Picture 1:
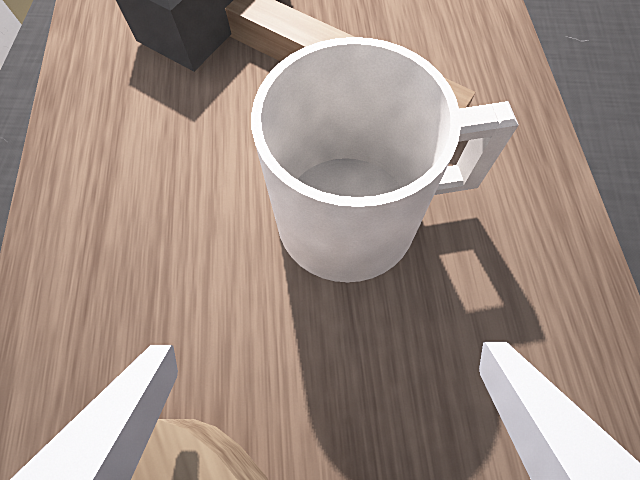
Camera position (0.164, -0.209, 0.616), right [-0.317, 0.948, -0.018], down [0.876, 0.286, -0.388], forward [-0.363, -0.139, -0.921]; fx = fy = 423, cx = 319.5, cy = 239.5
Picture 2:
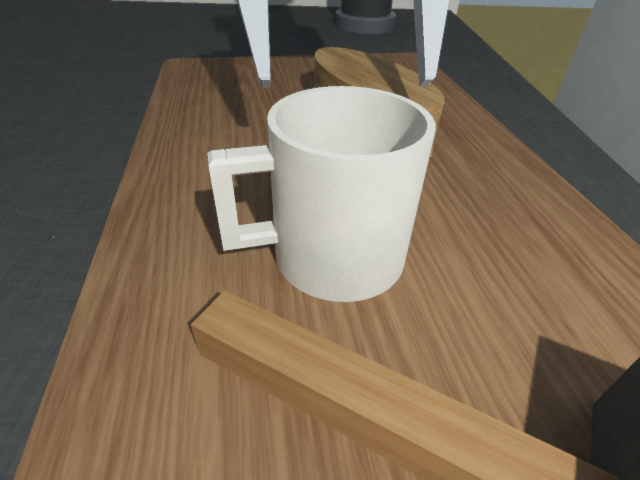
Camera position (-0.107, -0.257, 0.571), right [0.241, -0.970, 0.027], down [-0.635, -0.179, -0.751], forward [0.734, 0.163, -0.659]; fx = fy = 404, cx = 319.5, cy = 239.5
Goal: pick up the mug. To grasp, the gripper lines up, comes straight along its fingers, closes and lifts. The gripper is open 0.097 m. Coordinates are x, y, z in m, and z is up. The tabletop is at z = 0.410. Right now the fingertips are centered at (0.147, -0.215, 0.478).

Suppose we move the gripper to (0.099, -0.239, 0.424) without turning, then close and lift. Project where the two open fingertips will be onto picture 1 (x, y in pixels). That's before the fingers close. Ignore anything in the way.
(210, 260) and (411, 257)

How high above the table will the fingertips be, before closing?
0.014 m

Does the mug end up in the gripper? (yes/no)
no
